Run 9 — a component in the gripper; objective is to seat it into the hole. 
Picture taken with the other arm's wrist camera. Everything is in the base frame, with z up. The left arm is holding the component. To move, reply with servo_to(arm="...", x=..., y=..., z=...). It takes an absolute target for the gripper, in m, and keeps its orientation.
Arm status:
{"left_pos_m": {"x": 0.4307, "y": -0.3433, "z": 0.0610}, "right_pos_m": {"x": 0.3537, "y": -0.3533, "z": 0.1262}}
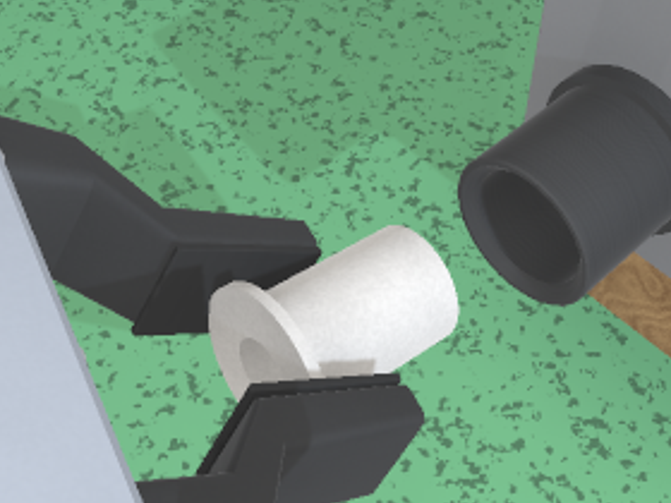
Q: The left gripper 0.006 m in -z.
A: servo_to(arm="left", x=0.4307, y=-0.3433, z=0.0550)
